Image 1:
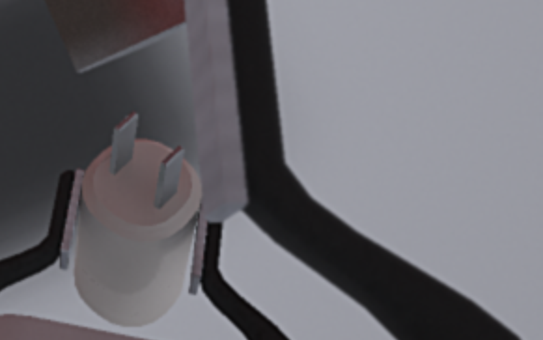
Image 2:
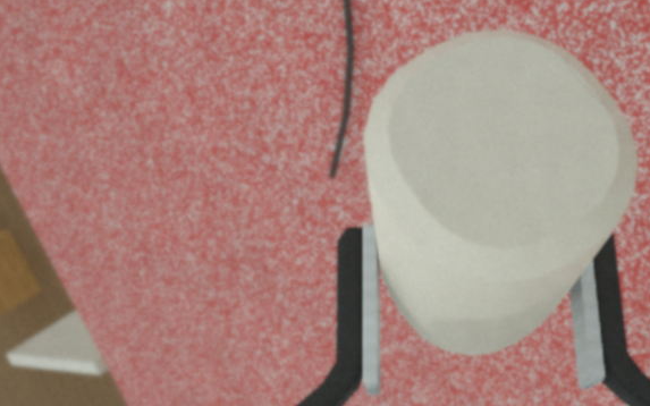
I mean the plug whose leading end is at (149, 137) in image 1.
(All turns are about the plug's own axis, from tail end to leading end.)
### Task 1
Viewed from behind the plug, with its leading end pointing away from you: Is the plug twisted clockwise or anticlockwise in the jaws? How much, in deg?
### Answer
Anticlockwise, 32°
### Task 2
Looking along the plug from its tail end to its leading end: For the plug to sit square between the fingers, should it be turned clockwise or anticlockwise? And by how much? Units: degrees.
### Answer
Clockwise, 32°
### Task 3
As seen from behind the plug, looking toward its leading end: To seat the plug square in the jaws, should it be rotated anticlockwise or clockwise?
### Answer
Clockwise
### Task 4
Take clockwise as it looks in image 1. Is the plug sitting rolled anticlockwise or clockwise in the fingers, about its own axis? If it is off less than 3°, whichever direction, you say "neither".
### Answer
Clockwise
